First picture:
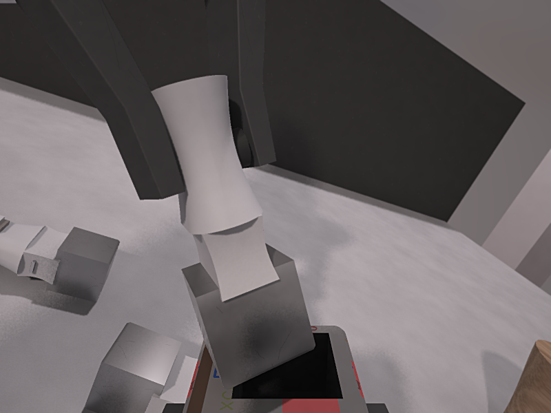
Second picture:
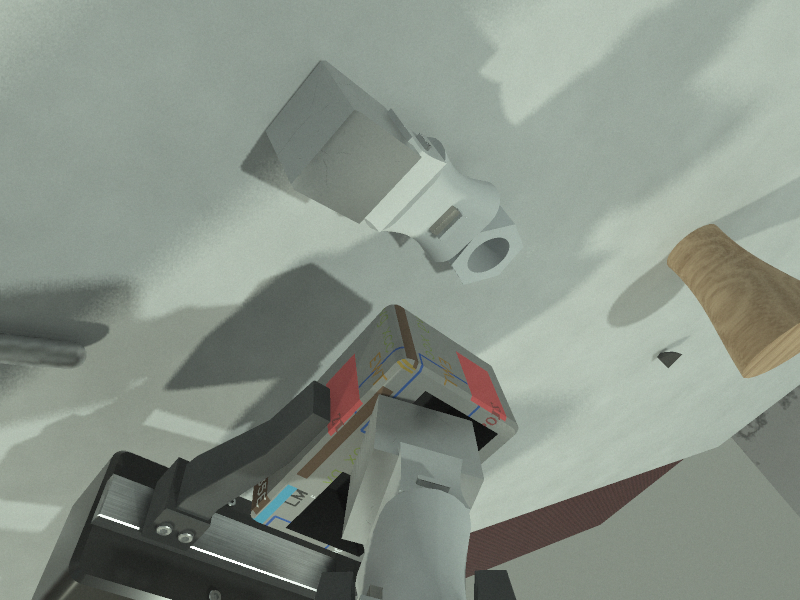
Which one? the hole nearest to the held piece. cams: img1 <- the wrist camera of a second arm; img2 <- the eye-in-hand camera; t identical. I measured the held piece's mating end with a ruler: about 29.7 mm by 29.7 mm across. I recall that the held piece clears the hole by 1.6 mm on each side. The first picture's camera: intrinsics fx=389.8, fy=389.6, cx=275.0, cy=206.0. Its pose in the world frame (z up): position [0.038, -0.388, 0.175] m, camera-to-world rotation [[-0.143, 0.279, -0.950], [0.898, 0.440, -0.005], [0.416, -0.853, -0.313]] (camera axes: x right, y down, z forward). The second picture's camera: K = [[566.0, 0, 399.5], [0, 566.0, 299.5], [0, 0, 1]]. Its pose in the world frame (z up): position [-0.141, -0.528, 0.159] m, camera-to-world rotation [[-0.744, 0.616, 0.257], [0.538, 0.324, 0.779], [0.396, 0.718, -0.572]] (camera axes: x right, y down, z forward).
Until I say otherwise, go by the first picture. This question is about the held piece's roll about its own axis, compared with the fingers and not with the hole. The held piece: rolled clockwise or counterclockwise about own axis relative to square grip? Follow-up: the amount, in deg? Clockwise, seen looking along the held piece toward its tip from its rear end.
19° clockwise
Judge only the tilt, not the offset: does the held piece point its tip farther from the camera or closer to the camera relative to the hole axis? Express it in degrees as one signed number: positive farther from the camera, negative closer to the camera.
-4
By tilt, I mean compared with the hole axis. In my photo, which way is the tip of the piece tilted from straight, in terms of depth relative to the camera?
Toward the camera
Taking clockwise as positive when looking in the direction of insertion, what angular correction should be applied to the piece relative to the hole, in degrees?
22°
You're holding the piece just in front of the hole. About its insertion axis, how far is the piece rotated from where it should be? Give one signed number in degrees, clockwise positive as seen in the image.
-22°
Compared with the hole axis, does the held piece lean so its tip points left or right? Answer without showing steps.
right
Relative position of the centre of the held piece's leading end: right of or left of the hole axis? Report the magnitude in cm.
0.95 cm left
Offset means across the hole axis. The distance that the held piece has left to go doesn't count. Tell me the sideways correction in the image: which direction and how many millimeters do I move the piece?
Right, 9.5 mm
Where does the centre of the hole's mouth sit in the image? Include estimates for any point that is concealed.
(285, 361)
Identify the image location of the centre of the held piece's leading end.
(257, 347)
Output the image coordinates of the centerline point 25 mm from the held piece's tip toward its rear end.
(237, 278)
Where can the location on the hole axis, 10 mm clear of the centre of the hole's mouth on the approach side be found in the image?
(286, 335)
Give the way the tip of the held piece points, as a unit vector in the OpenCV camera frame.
[0.24, 0.95, 0.20]
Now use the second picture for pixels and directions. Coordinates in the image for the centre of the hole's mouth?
(429, 444)
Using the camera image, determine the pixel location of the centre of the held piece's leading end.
(410, 445)
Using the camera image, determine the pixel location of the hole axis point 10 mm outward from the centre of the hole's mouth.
(434, 468)
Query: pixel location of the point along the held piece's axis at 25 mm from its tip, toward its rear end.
(411, 497)
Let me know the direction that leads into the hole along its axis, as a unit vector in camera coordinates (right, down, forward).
[-0.13, -0.51, 0.85]
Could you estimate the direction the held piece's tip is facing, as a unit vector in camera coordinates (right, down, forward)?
[0.01, -0.33, 0.95]
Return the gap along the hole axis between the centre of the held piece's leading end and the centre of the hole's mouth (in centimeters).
0.54
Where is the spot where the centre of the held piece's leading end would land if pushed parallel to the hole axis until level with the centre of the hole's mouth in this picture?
(407, 432)
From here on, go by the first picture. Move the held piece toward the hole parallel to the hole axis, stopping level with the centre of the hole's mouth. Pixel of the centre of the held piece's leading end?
(257, 361)
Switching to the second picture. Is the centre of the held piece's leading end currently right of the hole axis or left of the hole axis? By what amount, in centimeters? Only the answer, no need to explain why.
0.60 cm left
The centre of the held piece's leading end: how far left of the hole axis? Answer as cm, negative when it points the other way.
0.60
